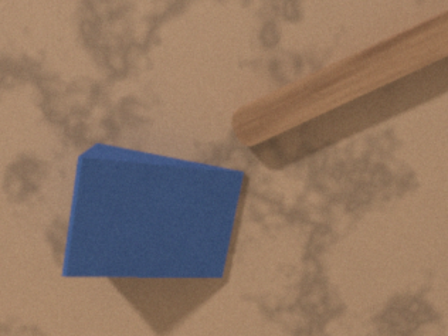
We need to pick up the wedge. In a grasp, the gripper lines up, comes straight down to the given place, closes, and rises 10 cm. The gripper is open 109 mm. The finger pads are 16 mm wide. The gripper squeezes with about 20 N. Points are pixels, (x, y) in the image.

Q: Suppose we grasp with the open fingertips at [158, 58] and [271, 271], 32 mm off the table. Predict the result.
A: The fingers miss it, and close on air.
